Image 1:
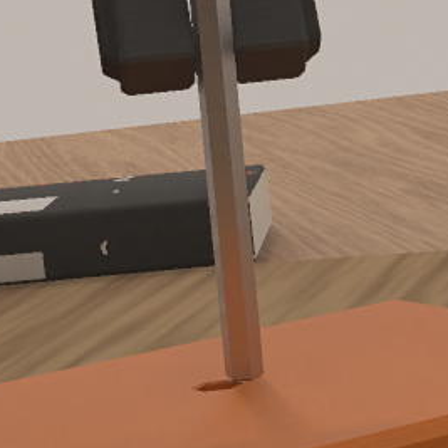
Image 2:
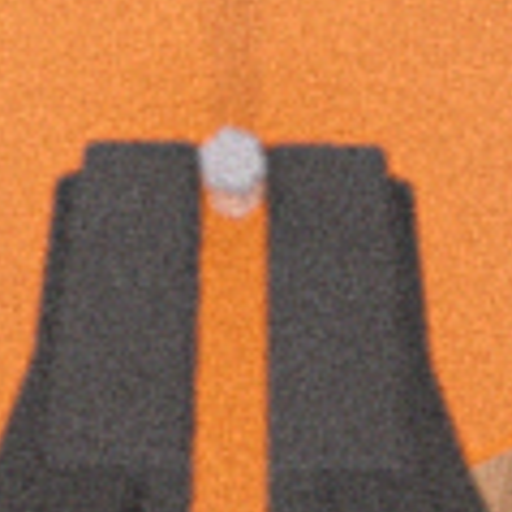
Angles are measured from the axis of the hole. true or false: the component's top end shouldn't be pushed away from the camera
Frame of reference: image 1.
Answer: false
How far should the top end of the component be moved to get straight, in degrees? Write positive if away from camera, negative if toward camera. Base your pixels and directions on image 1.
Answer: +6°
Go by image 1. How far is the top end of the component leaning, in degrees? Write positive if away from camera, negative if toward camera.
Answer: -6°
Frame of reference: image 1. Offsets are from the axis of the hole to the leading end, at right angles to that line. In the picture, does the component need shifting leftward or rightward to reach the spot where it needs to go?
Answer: It needs shifting leftward.
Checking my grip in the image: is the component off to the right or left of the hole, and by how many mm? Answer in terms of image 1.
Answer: Right, 3 mm
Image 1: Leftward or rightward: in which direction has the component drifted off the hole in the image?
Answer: Rightward
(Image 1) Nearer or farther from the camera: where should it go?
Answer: nearer
